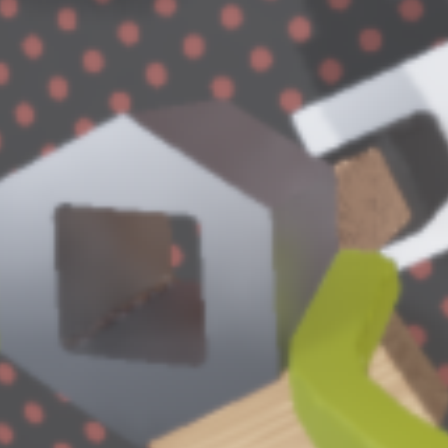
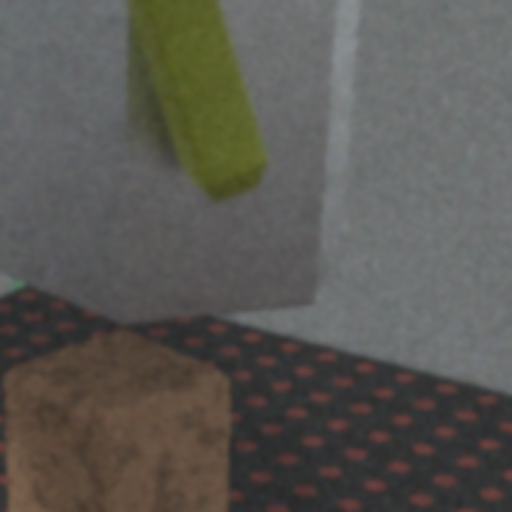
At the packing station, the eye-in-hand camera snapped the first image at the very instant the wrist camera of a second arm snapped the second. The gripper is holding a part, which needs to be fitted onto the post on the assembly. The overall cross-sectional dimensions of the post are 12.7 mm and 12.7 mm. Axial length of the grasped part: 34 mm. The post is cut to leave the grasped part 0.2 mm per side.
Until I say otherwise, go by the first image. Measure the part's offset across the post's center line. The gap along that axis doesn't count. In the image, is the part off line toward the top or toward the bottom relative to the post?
Toward the top

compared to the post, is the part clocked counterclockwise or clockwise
clockwise

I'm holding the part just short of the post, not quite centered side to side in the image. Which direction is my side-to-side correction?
Rightward.

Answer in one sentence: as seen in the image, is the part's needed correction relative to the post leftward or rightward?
Its needed correction is rightward.

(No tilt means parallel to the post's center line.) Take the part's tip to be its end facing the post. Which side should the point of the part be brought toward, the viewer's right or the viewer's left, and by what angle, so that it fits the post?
The viewer's right, 4°
